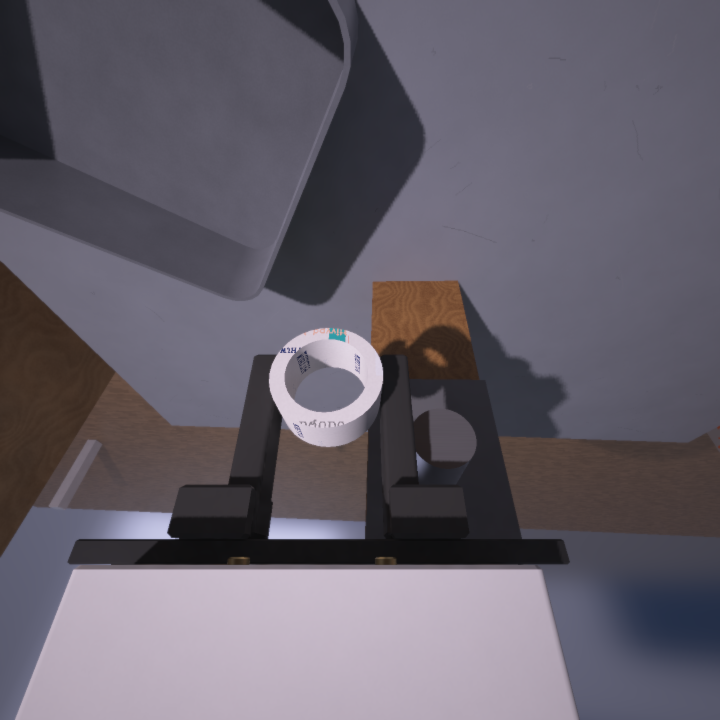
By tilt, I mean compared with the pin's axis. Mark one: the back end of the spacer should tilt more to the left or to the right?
left
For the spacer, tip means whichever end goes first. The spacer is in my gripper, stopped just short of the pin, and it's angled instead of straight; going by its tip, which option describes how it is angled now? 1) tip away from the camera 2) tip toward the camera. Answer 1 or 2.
1
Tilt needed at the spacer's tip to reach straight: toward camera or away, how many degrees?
Toward, 6°
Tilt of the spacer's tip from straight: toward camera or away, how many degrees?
Away, 6°
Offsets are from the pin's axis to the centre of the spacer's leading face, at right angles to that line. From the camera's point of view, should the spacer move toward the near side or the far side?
Toward the near side.
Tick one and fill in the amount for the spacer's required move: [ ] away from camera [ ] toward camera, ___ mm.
Toward camera, 11.5 mm
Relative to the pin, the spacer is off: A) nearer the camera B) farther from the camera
B
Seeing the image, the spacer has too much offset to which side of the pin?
The left
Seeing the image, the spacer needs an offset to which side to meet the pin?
The right
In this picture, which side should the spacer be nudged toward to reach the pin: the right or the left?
It should be nudged toward the right.
